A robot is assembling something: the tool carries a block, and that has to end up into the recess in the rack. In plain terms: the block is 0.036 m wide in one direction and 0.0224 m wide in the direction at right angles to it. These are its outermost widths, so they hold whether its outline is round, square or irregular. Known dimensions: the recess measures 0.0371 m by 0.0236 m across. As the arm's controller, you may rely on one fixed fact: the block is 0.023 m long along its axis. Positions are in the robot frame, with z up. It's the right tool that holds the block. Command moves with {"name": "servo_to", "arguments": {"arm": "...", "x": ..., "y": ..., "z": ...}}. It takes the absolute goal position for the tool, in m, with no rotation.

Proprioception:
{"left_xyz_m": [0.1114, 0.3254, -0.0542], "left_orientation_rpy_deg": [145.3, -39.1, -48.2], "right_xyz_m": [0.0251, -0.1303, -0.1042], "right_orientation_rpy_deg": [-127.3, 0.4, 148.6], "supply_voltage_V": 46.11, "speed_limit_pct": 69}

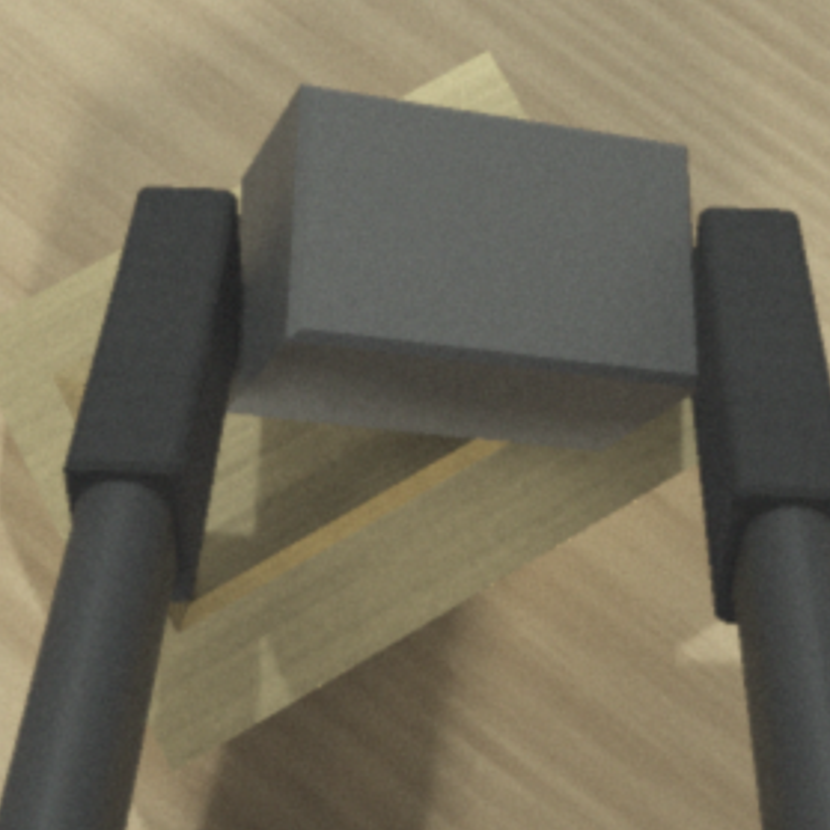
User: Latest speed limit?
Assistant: 69%
